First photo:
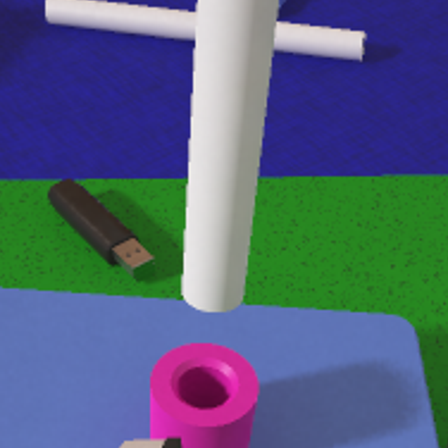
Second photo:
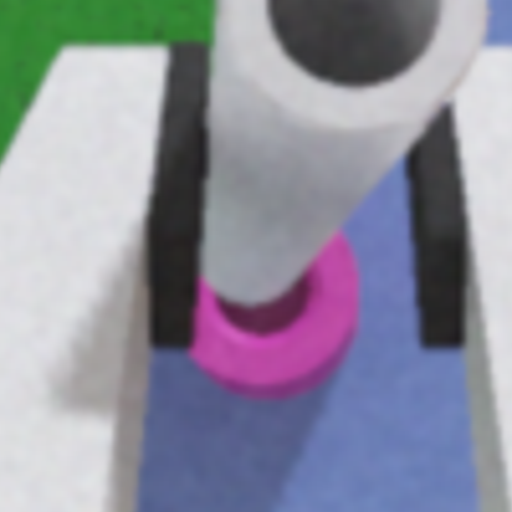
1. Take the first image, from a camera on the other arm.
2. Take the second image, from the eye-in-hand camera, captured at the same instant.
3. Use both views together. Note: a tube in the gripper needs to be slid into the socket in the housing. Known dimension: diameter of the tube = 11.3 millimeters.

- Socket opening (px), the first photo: (205, 383)
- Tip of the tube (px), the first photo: (212, 293)
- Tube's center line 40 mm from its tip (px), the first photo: (231, 80)
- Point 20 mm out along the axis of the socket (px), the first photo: (211, 317)
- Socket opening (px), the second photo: (261, 286)
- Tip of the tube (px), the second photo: (250, 249)
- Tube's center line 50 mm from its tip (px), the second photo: (269, 204)
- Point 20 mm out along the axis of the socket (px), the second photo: (252, 258)
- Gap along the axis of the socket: 26 mm
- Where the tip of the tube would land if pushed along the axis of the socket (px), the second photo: (262, 286)
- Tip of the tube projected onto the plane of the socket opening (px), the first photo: (204, 382)
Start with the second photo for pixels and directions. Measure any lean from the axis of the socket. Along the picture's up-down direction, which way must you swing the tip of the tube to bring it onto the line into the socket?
Downward
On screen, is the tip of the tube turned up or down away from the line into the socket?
up
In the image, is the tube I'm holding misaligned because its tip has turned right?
No
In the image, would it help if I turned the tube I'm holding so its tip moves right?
Yes
